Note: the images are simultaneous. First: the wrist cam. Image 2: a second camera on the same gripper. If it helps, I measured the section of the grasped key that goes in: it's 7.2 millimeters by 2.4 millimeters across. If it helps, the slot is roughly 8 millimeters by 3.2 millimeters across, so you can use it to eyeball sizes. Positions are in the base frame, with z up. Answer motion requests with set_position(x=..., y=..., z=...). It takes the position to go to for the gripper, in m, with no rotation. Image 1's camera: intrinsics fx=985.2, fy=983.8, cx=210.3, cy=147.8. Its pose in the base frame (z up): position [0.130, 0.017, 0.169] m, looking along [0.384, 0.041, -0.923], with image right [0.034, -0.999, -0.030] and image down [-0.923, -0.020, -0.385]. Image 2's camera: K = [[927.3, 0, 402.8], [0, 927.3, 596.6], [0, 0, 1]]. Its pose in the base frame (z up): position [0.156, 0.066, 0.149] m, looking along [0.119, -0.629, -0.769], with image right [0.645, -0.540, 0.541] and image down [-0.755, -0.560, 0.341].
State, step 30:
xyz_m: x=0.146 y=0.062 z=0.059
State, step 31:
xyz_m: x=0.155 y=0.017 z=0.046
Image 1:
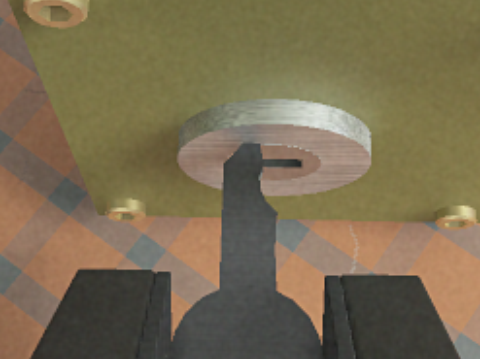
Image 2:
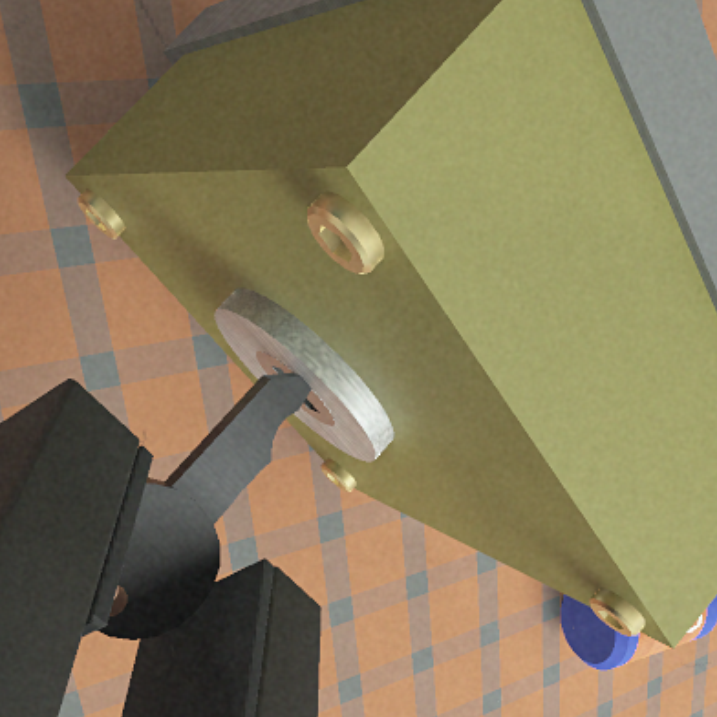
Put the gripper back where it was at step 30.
set_position(x=0.146, y=0.062, z=0.059)
